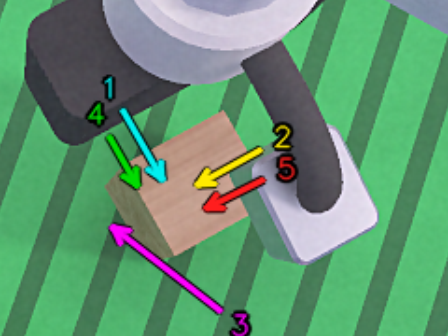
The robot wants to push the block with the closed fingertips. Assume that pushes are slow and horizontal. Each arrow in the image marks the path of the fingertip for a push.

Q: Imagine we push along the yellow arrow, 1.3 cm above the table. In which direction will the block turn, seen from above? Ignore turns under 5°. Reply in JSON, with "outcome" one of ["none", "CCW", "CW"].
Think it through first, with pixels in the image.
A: The push goes from (259, 150) to (198, 184).
In the image, it goes mostly left.
The center of mass is at (182, 192). Projected to the push's height, it's at (172, 198).
The push's line passes through the center of mass.
Pushing left, through the center of mass, slides it with almost no turn.
Answer: {"outcome": "none"}
